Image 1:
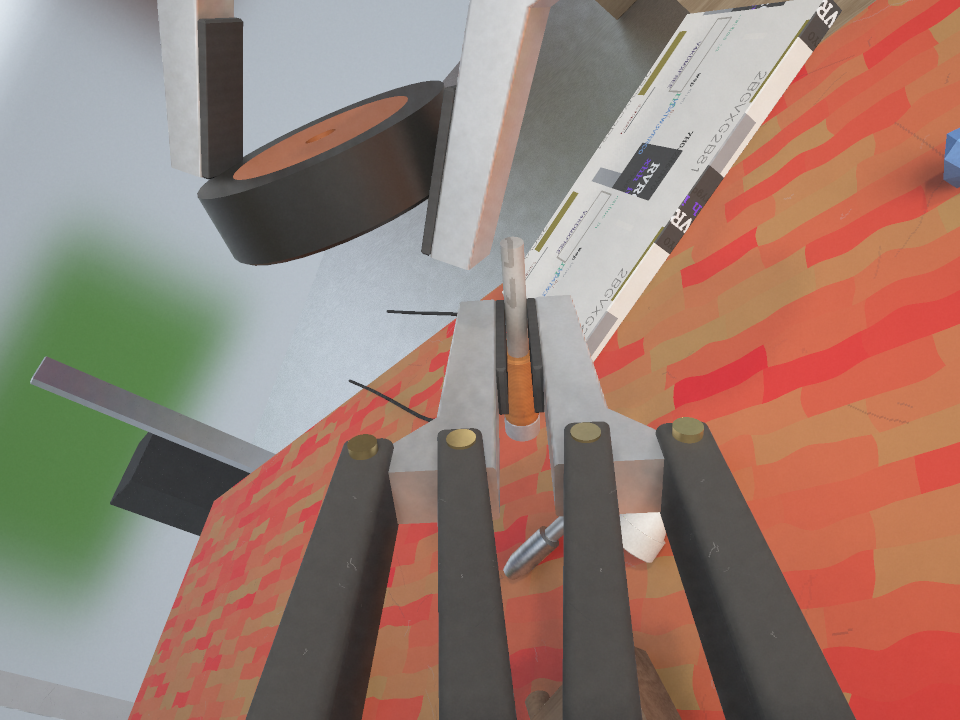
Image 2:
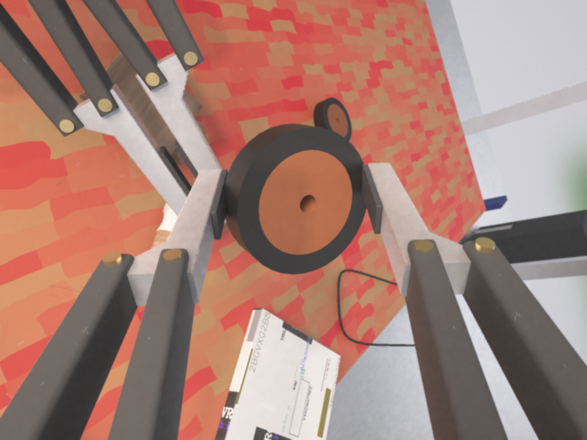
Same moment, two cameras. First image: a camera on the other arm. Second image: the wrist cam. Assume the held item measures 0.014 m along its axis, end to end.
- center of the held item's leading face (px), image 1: [352, 201]
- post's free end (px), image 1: [511, 242]
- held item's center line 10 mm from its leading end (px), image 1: [329, 155]
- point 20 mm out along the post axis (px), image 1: [506, 148]
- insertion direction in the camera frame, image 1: [0.08, 0.77, 0.63]
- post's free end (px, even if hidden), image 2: [207, 218]
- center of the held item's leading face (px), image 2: [288, 194]
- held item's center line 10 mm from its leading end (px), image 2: [302, 201]
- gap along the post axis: 0.0096 m
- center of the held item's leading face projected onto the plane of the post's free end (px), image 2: [284, 188]
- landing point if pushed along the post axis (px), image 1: [361, 243]
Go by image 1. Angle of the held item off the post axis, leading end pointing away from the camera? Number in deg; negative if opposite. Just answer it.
-10.2
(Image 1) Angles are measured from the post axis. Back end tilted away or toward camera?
away
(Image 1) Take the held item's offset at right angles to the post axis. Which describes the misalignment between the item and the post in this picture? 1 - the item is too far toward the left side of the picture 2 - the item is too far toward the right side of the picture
1
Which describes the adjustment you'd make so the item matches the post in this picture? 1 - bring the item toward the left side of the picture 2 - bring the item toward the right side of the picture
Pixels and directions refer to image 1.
2
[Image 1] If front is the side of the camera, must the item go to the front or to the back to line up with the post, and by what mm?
To the front, 7.9 mm.
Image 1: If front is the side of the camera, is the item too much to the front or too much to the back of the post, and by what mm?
Too much to the back, 7.9 mm.
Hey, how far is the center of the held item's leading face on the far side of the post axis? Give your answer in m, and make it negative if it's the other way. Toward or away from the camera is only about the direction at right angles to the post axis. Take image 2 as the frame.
-0.0039
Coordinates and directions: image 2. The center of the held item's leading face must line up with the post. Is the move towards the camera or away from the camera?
away
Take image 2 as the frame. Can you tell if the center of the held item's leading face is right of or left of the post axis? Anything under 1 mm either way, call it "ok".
right
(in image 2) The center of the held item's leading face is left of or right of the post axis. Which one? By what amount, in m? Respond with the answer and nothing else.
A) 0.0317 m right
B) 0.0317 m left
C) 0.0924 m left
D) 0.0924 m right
A
